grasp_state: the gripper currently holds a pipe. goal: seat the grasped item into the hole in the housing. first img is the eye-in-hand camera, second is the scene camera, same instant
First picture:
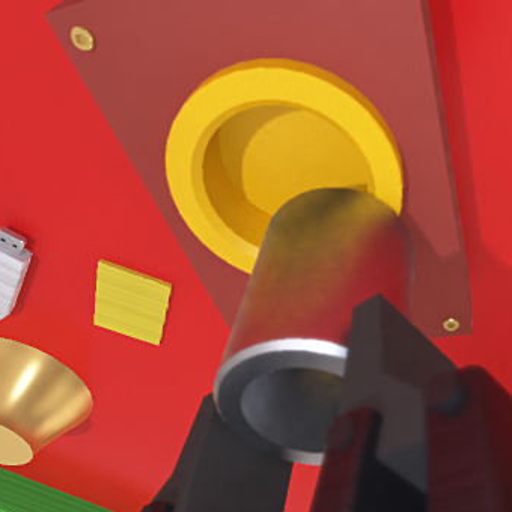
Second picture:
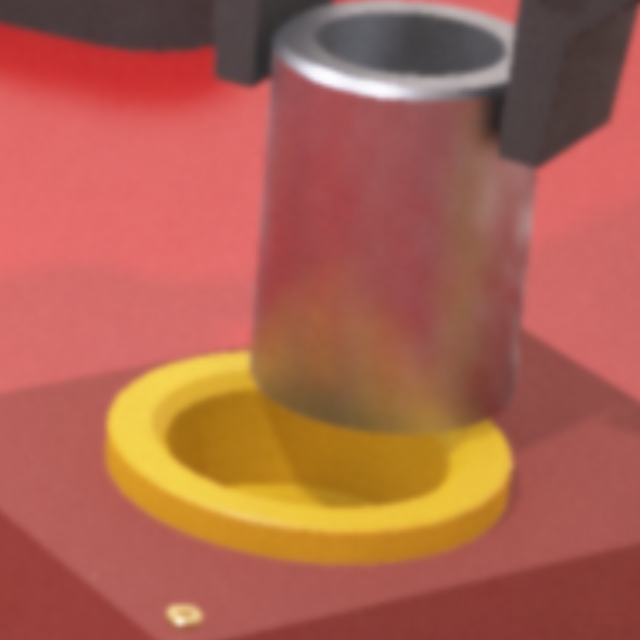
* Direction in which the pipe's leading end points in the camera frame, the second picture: [-0.03, 0.93, 0.37]
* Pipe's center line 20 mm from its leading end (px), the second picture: (393, 242)
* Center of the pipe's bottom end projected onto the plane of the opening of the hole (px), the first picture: (339, 250)
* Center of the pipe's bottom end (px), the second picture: (381, 376)
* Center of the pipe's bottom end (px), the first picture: (338, 255)
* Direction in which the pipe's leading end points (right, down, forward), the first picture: [0.10, -0.73, 0.68]

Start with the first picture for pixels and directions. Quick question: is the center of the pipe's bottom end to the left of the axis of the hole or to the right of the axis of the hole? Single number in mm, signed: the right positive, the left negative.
16.0
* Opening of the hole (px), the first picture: (283, 193)

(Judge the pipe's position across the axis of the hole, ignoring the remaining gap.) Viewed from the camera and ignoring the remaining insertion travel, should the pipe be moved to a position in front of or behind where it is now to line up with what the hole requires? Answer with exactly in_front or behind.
in_front

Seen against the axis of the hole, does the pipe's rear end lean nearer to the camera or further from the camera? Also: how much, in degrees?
1° nearer

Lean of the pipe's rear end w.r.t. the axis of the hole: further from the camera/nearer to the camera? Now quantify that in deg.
1° nearer
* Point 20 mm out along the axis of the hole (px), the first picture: (265, 247)
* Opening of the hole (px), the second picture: (309, 435)
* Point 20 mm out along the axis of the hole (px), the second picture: (324, 298)
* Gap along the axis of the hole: 1.9 mm

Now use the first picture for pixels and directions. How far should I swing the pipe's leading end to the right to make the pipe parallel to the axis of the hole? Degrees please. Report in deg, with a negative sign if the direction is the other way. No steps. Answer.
0
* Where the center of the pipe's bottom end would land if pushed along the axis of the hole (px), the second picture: (380, 389)
